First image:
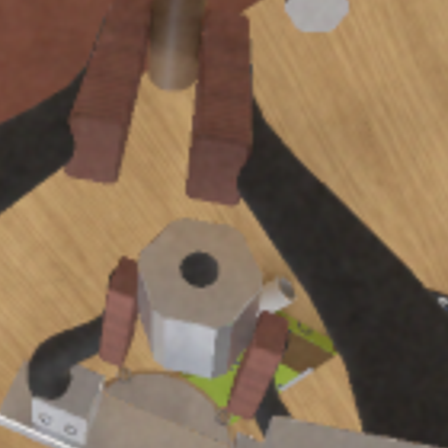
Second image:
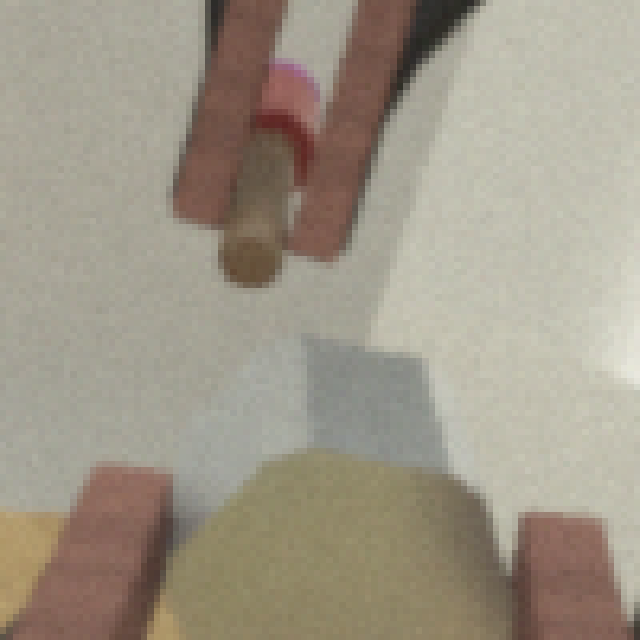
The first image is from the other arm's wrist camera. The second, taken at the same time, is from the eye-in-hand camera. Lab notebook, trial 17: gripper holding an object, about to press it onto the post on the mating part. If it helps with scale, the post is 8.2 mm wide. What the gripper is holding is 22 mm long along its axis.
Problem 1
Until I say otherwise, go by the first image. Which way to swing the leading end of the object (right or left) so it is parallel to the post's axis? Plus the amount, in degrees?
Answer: Right, 3.5 degrees

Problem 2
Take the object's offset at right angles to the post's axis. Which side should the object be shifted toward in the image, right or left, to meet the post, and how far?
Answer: Left, 10.0 mm
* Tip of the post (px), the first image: (171, 79)
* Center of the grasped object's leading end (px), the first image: (199, 269)
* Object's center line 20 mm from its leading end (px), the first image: (196, 316)
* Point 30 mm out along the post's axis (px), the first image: (161, 188)
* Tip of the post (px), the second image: (250, 259)
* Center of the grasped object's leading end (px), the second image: (328, 472)
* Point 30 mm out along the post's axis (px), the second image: (234, 349)
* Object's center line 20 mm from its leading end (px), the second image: (341, 592)
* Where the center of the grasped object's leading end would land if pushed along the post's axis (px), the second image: (331, 275)
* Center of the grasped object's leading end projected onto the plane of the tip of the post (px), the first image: (230, 90)
